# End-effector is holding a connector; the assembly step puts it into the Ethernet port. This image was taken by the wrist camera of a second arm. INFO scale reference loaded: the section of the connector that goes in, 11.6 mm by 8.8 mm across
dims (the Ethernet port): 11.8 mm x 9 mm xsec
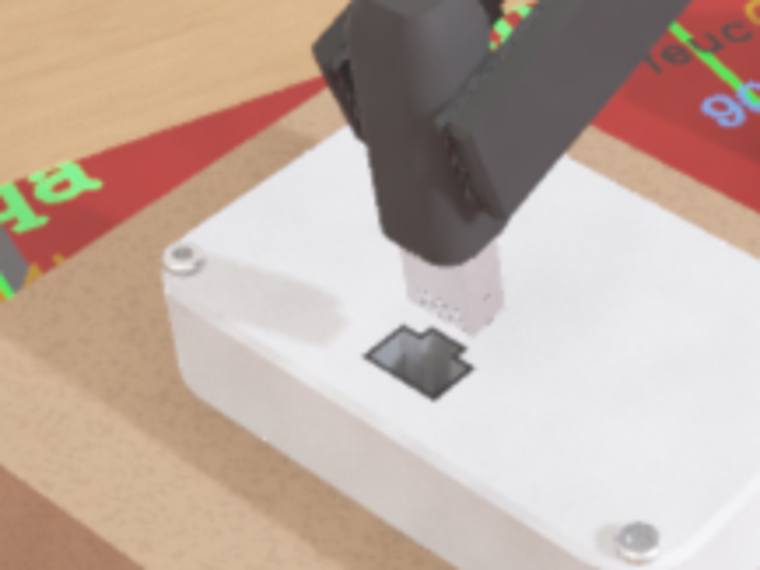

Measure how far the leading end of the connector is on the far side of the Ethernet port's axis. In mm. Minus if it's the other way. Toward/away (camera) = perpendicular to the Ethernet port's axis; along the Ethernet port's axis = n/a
-1.3

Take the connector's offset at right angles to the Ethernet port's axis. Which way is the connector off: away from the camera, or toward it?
toward

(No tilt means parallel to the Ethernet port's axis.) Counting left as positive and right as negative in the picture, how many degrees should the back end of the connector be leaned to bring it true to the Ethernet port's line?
-4°

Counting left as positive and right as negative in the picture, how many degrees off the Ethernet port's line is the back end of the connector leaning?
4°

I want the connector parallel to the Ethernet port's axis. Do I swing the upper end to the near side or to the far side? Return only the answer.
far side

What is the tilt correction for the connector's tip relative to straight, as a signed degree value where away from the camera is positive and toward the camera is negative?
-3°
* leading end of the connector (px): (456, 305)
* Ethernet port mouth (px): (418, 362)
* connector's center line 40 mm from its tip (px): (423, 71)
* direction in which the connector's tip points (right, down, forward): [0.03, 0.62, 0.79]
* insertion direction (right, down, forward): [-0.04, 0.66, 0.75]
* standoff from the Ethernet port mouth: 11.7 mm
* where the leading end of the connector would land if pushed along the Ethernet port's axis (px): (459, 366)
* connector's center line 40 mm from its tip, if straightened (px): (446, 58)
